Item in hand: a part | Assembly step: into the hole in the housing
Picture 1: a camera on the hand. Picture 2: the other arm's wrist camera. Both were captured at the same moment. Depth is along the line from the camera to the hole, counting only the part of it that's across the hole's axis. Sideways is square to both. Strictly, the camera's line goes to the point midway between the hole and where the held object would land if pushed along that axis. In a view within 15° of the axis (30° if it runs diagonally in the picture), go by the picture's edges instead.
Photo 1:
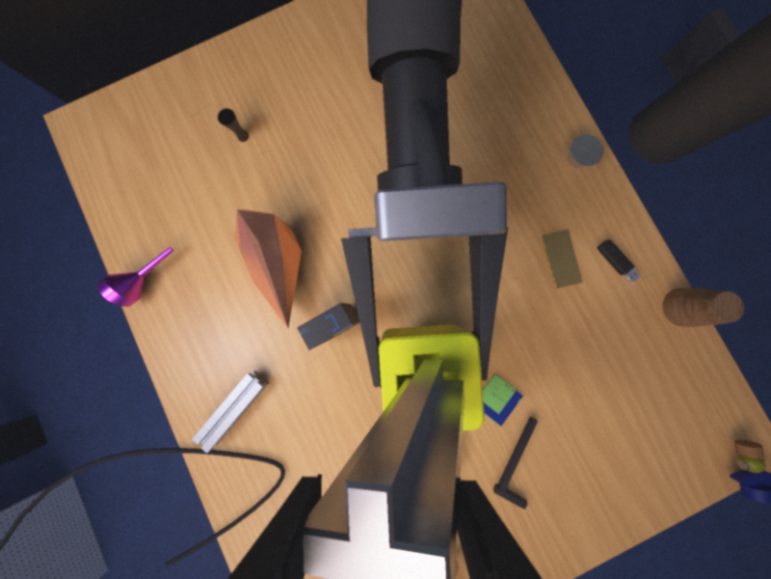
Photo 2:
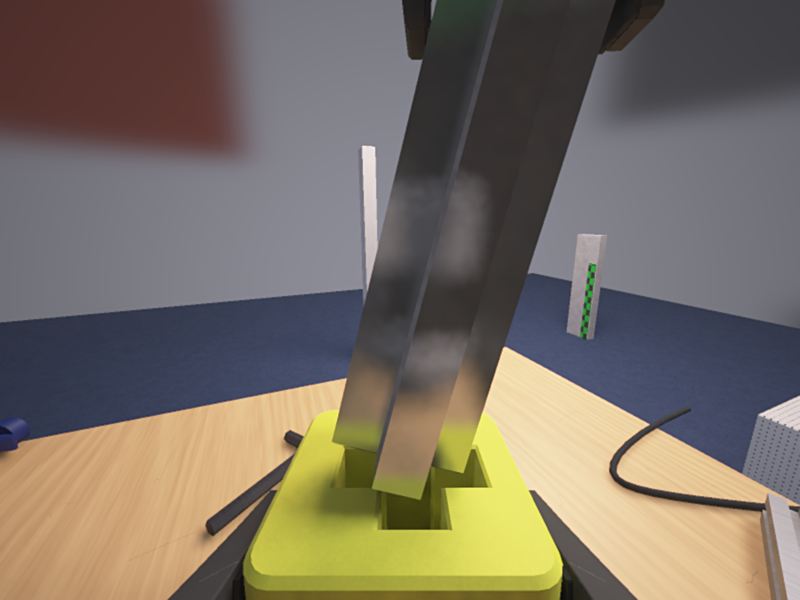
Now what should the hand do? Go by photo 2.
Swing the part's tail end 14.2° left, pivoting on its leading end. Move the part 4 mm right. Then push it straight in.
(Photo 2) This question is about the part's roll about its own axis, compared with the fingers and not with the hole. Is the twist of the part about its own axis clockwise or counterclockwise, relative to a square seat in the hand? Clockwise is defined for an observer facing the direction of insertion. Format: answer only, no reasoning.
Counterclockwise
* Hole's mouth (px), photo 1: (428, 385)
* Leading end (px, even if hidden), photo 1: (435, 387)
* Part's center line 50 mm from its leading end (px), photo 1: (425, 415)
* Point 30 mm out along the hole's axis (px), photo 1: (433, 399)
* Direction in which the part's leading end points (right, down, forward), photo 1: [0.26, 0.02, 0.97]
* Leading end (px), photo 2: (397, 447)
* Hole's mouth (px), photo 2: (410, 464)
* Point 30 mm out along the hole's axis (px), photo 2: (410, 376)
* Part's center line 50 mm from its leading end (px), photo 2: (438, 299)
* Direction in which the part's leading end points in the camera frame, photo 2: [-0.25, 0.95, 0.17]
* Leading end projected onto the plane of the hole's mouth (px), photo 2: (397, 464)
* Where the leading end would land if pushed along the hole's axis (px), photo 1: (434, 385)
